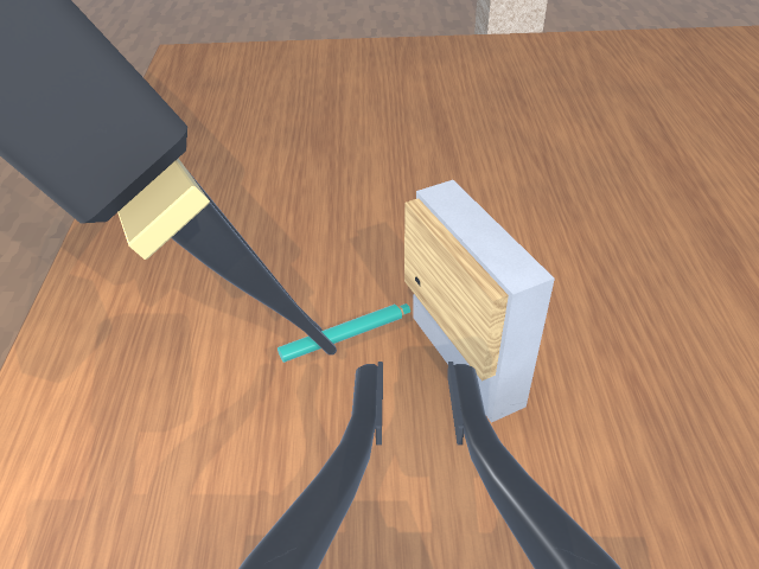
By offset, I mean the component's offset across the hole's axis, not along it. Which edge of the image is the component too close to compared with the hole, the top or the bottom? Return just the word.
bottom
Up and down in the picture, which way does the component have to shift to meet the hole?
Up
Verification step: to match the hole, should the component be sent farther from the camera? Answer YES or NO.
NO
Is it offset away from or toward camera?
Away
